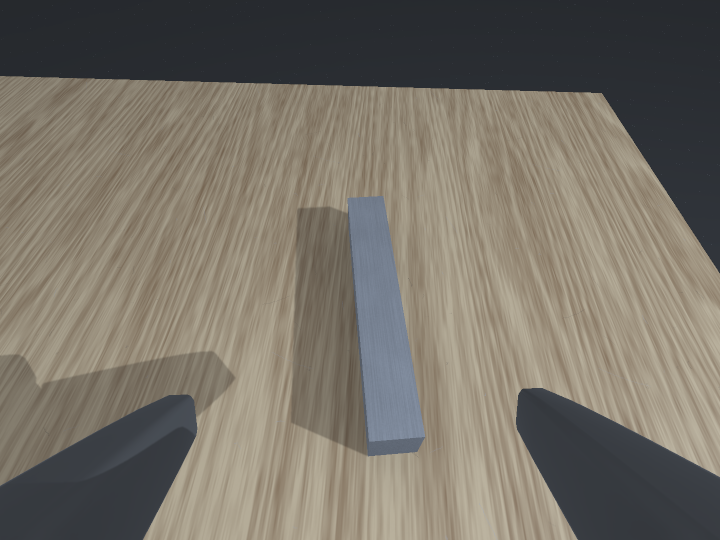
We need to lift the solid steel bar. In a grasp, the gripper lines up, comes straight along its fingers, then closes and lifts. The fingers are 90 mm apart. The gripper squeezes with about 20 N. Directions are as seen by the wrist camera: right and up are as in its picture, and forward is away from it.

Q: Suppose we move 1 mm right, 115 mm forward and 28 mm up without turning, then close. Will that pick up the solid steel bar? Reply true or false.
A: true

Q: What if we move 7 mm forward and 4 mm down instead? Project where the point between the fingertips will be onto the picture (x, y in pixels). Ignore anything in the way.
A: (357, 415)

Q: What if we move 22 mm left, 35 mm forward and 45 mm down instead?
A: (299, 496)

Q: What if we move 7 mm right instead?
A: (380, 411)
